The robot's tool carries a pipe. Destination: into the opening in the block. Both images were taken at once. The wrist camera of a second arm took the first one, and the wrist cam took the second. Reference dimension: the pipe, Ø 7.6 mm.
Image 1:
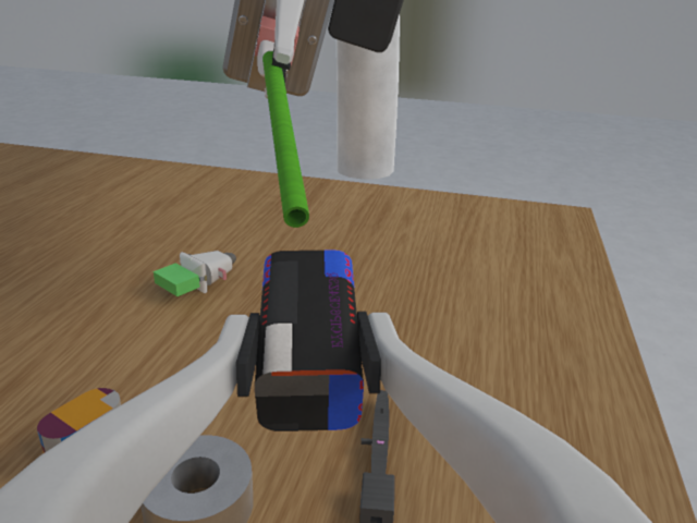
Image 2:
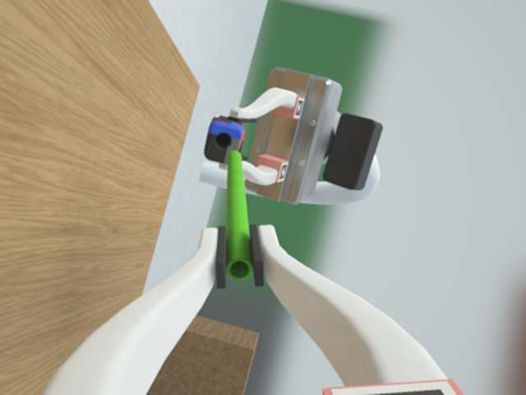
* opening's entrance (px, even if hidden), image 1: (314, 276)
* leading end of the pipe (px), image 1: (296, 217)
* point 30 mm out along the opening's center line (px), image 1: (313, 214)
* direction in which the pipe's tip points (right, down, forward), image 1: [0.16, 0.65, -0.75]
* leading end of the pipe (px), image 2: (234, 157)
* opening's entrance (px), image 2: (223, 140)
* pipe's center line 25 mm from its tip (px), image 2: (235, 171)
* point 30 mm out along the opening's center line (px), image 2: (222, 148)
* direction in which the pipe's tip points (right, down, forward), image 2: [-0.07, -0.36, 0.93]
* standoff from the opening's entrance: 18.1 mm
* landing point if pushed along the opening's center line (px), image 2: (234, 152)
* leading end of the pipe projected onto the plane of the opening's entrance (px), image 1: (295, 256)

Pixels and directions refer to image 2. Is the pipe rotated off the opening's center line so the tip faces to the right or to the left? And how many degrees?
0°

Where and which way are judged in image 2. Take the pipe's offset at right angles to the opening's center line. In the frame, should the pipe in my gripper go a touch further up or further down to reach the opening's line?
up

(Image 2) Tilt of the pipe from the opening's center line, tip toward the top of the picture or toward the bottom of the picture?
up

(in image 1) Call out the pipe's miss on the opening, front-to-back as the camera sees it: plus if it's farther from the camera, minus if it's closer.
-7.2 mm

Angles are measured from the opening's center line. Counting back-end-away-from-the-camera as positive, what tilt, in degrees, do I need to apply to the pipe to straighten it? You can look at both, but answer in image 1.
2 degrees
